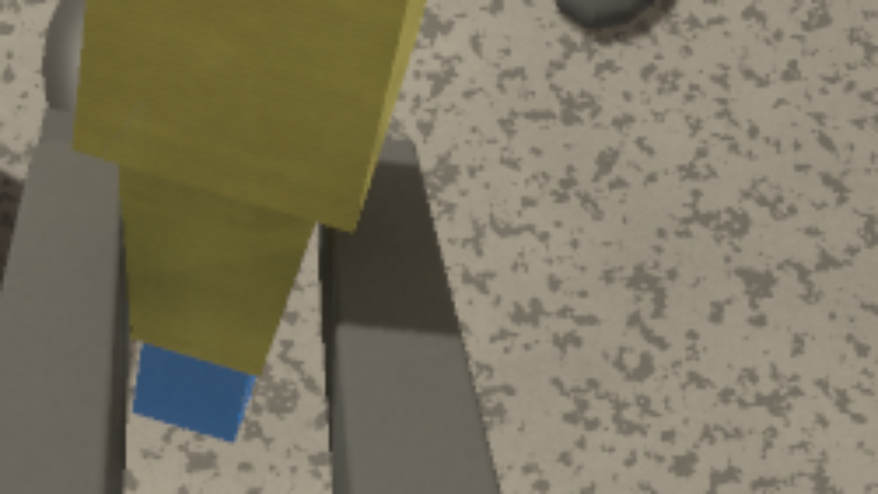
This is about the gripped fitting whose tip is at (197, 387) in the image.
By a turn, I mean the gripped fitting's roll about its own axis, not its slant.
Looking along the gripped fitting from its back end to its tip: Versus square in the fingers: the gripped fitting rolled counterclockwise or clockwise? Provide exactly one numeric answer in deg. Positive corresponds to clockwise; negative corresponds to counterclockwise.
17

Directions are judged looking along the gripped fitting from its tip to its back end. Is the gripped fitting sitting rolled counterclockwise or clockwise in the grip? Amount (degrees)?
17° counterclockwise

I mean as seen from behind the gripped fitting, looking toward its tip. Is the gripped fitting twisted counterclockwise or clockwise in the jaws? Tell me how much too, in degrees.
17° clockwise

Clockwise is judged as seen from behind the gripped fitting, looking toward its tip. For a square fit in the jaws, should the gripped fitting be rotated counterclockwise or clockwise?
Counterclockwise
